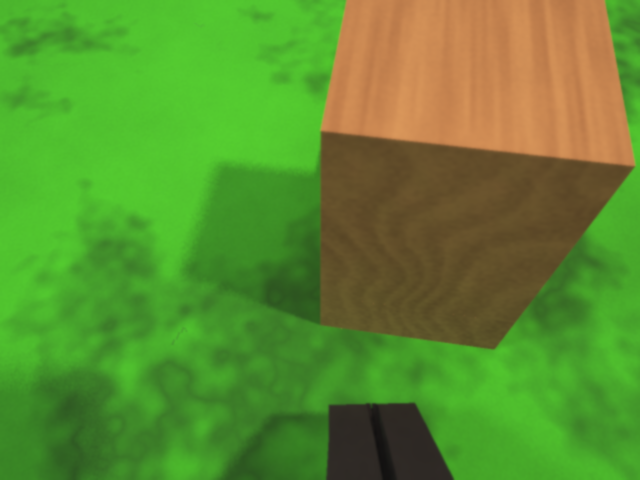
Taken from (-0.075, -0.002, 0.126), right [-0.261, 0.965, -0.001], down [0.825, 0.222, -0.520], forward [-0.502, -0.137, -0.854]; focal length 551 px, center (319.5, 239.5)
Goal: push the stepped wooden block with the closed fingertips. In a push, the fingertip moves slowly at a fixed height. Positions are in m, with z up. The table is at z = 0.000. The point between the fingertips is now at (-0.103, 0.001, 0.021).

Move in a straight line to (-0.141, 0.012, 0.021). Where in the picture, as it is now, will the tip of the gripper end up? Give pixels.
(457, 253)

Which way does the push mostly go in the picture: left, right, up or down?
up

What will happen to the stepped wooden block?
It slides, and turns counterclockwise by about 10° (seen from above).
